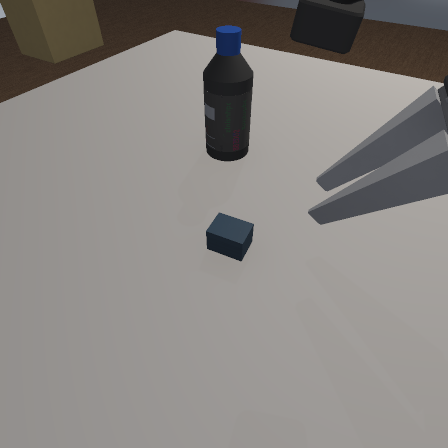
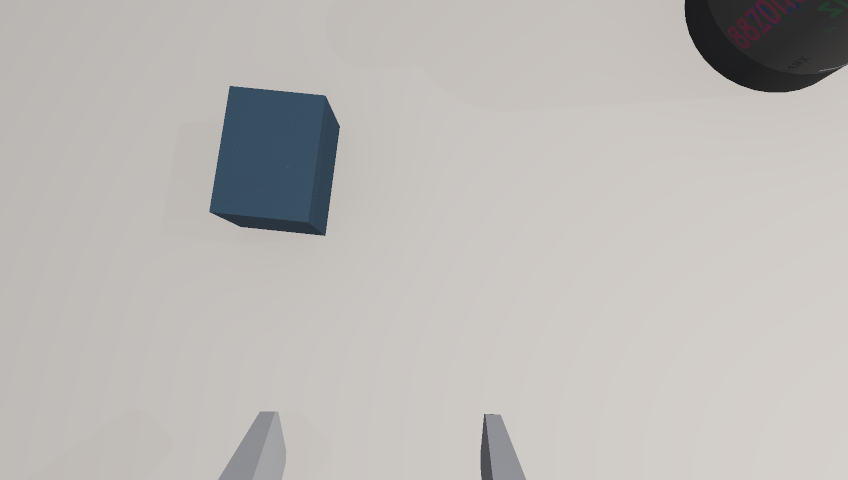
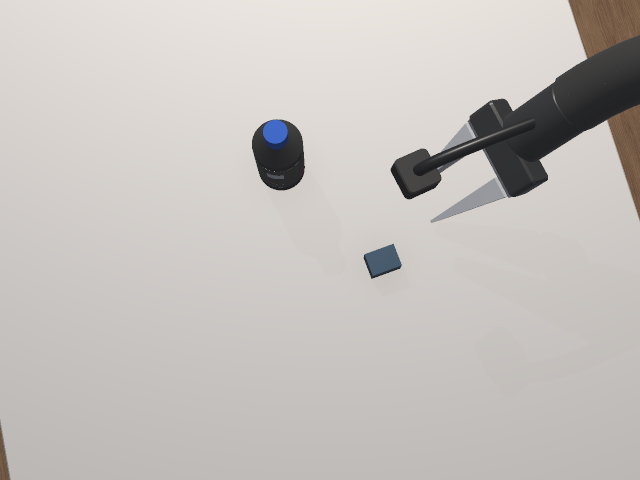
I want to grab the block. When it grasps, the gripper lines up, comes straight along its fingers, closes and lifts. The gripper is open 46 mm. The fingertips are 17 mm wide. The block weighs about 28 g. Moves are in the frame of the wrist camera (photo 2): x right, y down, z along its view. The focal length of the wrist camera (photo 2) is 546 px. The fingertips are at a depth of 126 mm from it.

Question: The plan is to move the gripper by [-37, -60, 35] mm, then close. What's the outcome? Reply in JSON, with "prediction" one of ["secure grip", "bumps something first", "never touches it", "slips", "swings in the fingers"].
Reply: {"prediction": "secure grip"}
